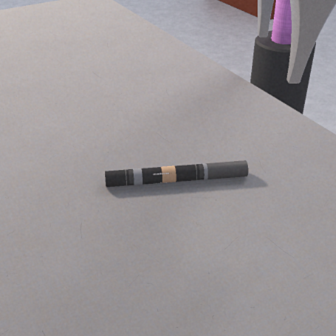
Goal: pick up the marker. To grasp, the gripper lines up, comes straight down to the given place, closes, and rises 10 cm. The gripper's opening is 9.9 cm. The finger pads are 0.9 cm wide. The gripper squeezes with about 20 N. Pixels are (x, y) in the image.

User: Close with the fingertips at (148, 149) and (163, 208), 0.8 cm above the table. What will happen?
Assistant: It's held firmly, and lifts cleanly.
